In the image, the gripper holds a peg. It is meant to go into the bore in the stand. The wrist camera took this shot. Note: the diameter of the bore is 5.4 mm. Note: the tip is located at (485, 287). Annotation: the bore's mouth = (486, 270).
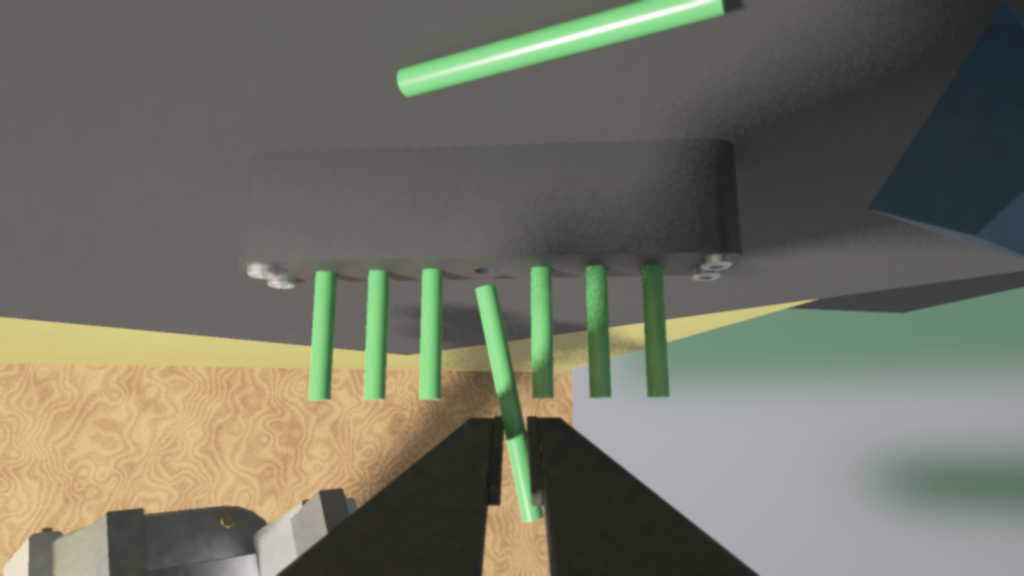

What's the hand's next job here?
Tilt the peg's rear end 12 degrees left and 3 degrees to the near side, pivoting on its tip. Shift the peg 3 mm to the near side. Then slide it straight in.
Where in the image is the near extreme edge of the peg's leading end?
(485, 285)
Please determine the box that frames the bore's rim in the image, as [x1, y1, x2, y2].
[474, 267, 499, 273]
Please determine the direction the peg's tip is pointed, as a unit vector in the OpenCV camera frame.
[-0.21, -0.97, 0.16]
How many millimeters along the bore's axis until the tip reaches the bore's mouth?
3 mm
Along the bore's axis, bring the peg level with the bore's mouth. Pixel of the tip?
(485, 273)
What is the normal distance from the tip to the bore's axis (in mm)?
3 mm
